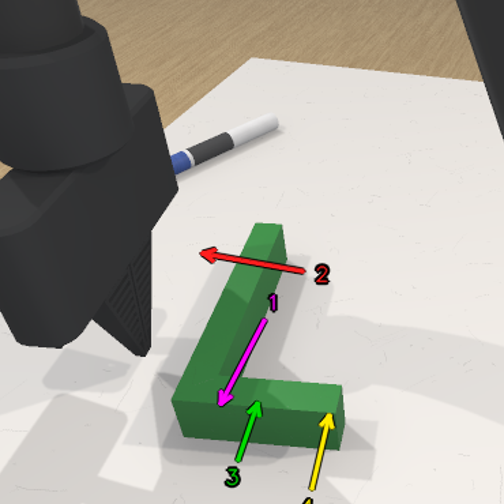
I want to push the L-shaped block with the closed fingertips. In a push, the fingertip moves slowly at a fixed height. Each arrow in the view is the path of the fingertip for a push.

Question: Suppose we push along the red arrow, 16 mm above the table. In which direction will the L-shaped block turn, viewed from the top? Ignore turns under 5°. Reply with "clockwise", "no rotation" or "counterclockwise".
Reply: counterclockwise
